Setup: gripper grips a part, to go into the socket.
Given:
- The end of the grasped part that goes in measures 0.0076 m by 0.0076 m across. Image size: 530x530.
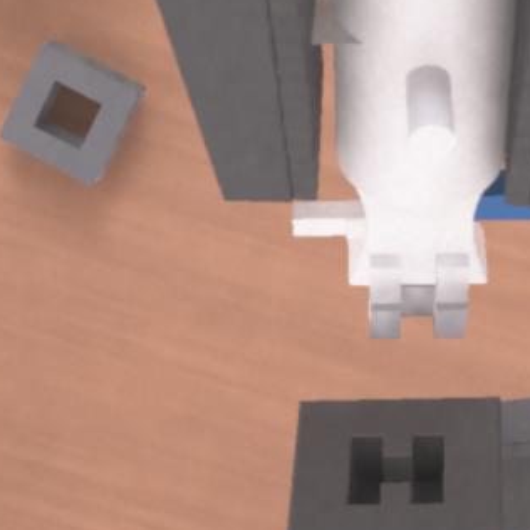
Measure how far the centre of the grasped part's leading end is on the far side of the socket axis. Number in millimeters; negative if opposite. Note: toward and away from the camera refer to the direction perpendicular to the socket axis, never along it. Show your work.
Tip at [415, 303], socket at [396, 468]
Gap along the axis ≈ 12.6 mm
Pushed straight in, it lands at [422, 415]
Its miss has a component of 50.5 px away from the camera
Scale that way ≈ 8.31 px/mm
Offset = 50.5 / 8.31 = 6.1 mm
Final answer: 6.1
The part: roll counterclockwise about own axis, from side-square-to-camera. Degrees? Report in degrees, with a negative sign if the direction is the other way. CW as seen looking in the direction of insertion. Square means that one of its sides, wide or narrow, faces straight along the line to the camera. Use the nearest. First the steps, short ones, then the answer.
Across its tip, its midline runs from [368, 304] to [462, 303]
Square to the camera, that would run from [368, 302] to [462, 305]
So it's rolled about 3° counterclockwise
Final answer: 3
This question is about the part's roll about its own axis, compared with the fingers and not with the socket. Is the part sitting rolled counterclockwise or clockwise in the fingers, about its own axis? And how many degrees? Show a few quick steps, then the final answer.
Across its tip, its midline runs from [368, 304] to [462, 303]
Square in the fingers, that would run from [368, 302] to [462, 305]
So it's rolled about 3° counterclockwise
Final answer: Counterclockwise, 3 degrees
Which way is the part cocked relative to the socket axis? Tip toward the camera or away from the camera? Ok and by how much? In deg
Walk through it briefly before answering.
If it were straight, the part would be seen about 50° from end-on
It's seen about 40° from end-on
Its tail end leans 50 - 40 = 10° toward the camera, so its tip points away from the camera
Final answer: Away, 10 degrees
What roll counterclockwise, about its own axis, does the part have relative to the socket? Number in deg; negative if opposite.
3
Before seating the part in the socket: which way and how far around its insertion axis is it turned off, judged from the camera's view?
counterclockwise 3°
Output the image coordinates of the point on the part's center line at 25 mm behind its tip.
[422, 75]
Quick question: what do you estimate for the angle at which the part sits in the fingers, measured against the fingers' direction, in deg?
20 degrees
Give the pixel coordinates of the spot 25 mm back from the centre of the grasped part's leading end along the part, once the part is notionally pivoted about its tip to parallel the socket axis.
[399, 41]
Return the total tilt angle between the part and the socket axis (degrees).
10 degrees
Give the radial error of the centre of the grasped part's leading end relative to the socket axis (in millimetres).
6.6 mm
